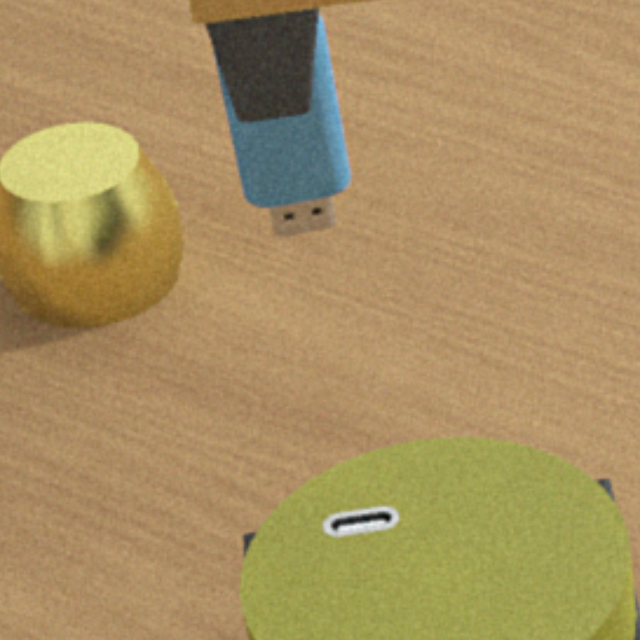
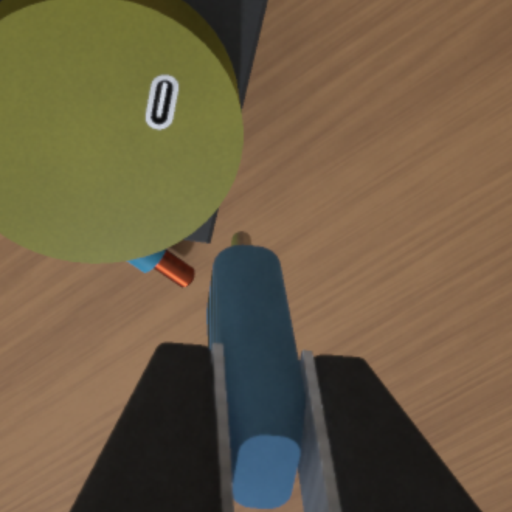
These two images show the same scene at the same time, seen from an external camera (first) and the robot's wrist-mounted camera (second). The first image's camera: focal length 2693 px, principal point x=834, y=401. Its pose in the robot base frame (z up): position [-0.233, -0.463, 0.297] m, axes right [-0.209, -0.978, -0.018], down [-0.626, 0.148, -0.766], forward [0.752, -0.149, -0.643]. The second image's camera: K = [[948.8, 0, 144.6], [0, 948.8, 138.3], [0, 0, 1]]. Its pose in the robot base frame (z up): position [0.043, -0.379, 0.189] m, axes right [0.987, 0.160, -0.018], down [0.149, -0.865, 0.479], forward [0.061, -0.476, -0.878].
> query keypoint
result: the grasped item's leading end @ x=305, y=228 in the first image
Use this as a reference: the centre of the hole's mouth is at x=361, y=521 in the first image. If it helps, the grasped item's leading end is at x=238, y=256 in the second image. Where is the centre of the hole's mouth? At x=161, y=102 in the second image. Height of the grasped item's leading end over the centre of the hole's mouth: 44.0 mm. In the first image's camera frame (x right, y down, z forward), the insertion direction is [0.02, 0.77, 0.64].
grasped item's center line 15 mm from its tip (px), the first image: x=287, y=135
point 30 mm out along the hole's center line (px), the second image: x=161, y=194
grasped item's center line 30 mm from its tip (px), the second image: x=259, y=423
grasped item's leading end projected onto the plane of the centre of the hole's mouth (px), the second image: x=220, y=106
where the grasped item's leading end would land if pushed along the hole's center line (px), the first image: x=349, y=475
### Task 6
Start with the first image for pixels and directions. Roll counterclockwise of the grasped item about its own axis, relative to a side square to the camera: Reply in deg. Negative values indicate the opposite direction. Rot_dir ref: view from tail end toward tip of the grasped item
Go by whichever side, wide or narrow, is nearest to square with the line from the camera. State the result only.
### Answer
2
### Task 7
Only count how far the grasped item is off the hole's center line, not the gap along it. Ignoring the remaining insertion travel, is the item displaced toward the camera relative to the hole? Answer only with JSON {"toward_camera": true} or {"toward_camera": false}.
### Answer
{"toward_camera": false}
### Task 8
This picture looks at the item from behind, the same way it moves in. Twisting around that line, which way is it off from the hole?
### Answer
Counterclockwise.
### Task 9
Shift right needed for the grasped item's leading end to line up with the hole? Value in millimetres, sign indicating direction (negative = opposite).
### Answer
0.5
